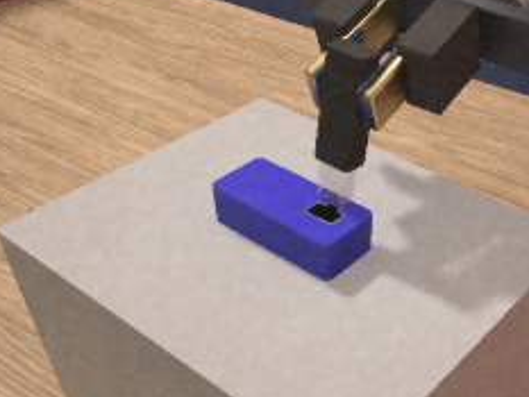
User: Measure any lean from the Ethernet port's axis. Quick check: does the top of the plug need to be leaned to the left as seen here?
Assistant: Yes.
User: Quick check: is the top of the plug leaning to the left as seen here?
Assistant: No.
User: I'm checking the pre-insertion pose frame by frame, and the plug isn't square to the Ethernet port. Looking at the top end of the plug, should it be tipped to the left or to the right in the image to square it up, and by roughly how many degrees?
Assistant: To the left, about 7°
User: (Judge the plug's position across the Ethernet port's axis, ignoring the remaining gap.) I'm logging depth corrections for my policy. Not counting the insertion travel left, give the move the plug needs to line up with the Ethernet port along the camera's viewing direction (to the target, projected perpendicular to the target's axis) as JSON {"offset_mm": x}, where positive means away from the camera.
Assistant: {"offset_mm": -8.8}
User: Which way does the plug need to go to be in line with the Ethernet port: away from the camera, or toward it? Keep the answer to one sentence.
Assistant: It needs to go toward the camera.
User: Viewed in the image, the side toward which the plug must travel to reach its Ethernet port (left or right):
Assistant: Left
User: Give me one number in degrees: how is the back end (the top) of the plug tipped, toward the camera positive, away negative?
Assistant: -4°
